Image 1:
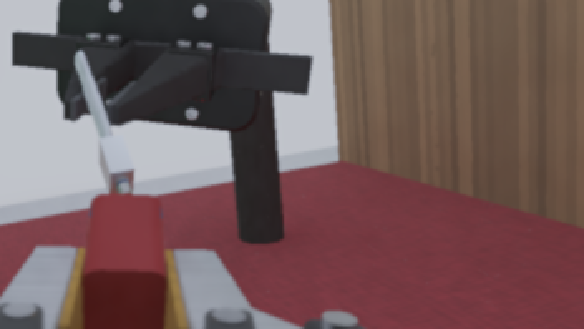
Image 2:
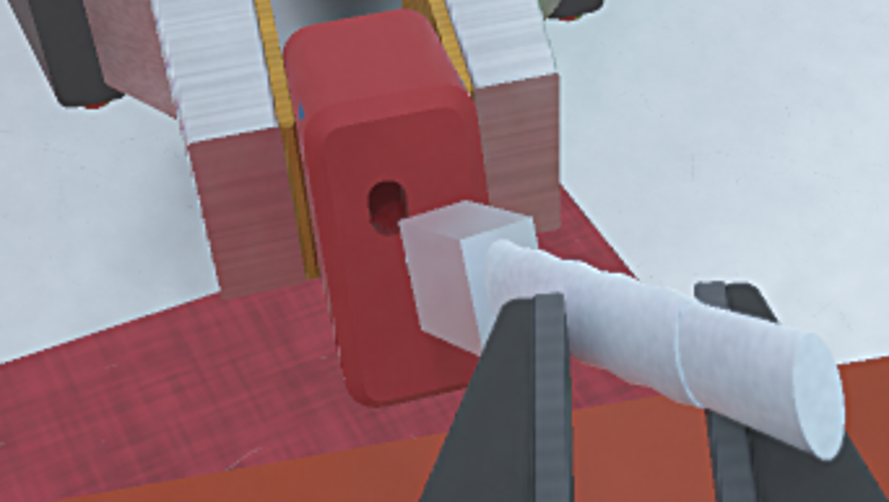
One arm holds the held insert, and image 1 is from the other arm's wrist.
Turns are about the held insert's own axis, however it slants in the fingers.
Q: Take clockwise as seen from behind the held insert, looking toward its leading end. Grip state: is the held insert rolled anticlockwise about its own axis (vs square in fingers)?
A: yes

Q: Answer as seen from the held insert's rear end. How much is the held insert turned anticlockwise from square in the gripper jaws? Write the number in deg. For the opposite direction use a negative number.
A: 8

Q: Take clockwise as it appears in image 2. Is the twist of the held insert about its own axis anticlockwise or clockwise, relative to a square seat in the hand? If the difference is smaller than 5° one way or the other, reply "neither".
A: anticlockwise

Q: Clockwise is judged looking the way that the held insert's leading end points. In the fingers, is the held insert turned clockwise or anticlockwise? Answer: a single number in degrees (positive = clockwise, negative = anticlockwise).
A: -8
